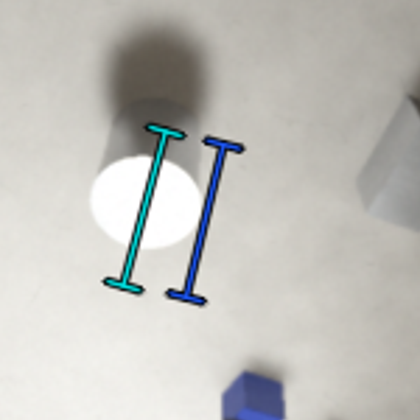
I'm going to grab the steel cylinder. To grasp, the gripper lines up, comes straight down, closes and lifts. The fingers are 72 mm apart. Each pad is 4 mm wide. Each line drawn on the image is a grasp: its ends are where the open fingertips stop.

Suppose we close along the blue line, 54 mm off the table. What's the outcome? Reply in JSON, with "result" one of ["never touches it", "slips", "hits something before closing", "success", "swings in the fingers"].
{"result": "never touches it"}
